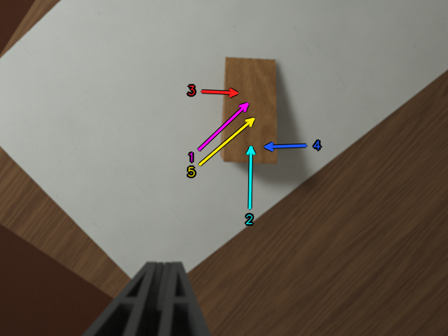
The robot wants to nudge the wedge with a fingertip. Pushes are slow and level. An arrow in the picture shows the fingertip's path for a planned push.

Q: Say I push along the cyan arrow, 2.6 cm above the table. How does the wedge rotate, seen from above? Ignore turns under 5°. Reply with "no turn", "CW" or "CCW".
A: no turn
